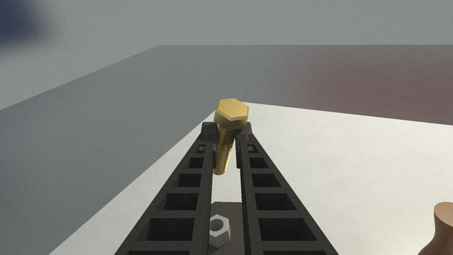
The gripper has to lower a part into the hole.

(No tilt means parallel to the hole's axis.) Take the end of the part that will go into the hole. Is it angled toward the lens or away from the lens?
Away from the lens
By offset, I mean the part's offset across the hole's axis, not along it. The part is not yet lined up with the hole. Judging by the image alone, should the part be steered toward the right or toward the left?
Toward the left
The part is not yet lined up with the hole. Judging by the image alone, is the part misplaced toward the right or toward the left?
Toward the right
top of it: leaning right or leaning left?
right
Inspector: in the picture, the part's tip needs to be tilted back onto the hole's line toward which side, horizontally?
Right
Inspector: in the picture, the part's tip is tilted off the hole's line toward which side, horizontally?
Left
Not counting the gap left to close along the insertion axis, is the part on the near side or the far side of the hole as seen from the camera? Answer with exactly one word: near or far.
near
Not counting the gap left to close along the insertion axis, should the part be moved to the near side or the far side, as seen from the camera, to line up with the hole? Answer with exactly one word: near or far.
far
